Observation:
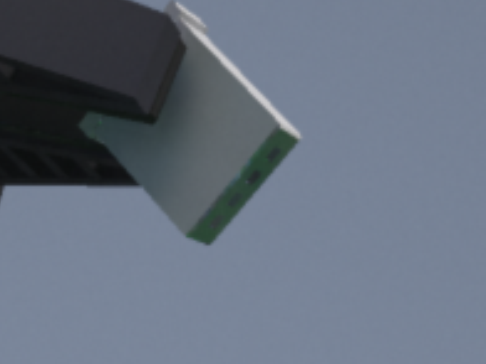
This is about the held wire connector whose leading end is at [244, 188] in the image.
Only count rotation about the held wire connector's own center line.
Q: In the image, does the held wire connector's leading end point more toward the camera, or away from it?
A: toward
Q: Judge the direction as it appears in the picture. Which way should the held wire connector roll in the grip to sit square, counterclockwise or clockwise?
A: clockwise
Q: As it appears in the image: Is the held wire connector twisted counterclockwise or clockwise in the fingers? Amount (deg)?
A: counterclockwise, 13.6°
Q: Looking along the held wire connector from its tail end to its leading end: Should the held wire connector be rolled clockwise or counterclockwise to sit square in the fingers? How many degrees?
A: counterclockwise, 13.6°
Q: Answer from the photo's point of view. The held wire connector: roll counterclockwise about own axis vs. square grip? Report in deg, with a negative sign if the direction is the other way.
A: 13.6
